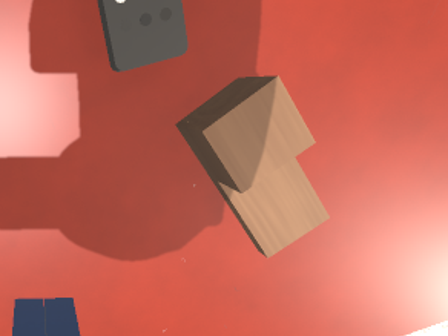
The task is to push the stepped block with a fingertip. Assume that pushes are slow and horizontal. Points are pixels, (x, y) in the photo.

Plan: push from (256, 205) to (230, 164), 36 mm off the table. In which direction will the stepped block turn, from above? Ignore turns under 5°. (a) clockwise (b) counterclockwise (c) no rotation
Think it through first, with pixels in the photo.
In the photo, it goes mostly up.
The center of mass is at (249, 154). Projected to the push's height, it's at (263, 158).
The push's line passes left of the center of mass.
Pushing up, left of the center of mass, turns it clockwise.
Answer: a
